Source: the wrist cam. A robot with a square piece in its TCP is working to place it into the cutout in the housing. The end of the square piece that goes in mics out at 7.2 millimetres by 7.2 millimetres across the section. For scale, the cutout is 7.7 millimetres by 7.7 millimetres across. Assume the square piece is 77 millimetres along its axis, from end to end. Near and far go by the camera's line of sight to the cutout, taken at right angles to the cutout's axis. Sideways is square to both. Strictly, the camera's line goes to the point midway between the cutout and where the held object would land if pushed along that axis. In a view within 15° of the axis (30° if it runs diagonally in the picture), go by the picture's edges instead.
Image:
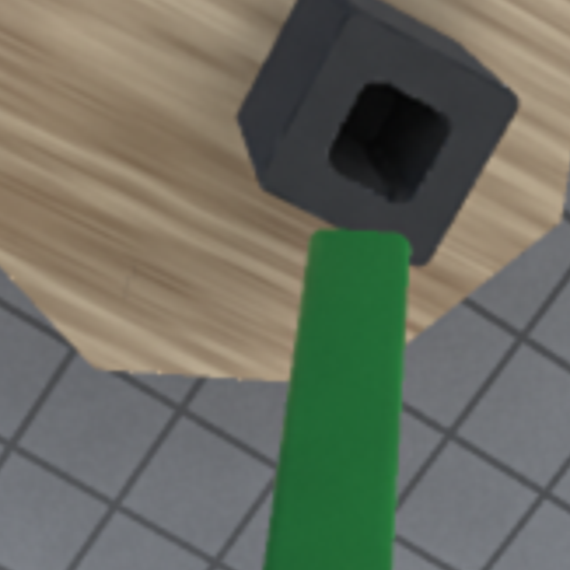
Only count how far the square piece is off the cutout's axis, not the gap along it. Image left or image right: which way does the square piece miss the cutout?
Image left

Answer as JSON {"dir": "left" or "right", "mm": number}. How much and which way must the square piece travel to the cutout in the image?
{"dir": "right", "mm": 6.6}

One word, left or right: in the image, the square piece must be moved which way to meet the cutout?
right

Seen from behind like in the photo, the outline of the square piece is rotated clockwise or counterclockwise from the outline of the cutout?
counterclockwise

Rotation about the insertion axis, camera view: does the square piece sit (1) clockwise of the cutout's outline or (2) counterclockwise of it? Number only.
2

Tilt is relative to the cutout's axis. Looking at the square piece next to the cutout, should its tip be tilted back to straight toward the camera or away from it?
Its tip should be tilted back away from the camera.

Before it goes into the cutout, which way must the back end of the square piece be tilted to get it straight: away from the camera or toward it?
The back end must be tilted 9.0° toward the camera.

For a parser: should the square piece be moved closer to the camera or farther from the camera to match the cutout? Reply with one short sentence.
It should be moved closer to the camera.

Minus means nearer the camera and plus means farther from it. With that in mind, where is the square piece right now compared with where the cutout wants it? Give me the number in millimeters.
+3.8 mm

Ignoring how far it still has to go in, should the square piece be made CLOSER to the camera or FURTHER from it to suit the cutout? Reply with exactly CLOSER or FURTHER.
CLOSER

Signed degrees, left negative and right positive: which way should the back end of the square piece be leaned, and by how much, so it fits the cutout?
+16.6°

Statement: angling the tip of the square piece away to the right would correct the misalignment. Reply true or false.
false

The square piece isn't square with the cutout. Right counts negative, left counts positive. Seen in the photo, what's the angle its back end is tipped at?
16.6°
